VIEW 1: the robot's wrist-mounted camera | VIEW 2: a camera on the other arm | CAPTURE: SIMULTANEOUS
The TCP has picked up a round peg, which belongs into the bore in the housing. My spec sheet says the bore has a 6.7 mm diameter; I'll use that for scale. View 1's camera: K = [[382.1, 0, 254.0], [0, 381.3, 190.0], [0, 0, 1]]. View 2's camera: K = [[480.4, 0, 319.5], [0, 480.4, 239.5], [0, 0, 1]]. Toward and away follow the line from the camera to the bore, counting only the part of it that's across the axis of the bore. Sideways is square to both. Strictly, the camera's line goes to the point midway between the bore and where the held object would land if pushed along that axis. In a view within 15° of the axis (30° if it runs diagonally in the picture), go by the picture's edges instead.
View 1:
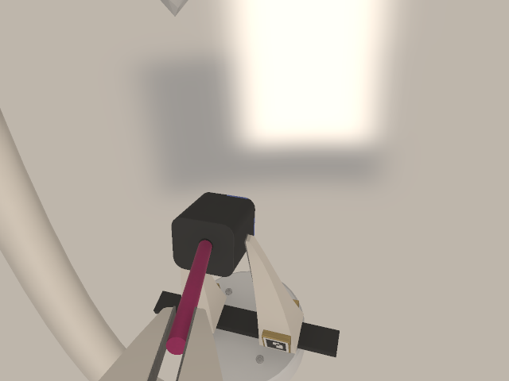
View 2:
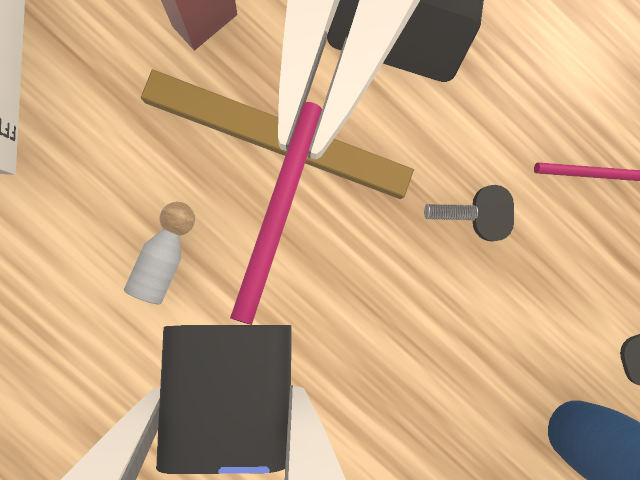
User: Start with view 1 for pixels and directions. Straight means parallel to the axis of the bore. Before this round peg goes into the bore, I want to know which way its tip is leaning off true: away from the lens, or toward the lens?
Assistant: Away from the lens

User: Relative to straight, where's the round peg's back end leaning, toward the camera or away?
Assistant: It's leaning toward the camera.

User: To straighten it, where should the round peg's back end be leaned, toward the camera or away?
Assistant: It should be leaned away from the camera.

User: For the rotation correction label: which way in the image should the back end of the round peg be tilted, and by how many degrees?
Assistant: Left, 10.6°

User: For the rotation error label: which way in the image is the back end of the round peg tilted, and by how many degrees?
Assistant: Right, 10.6°
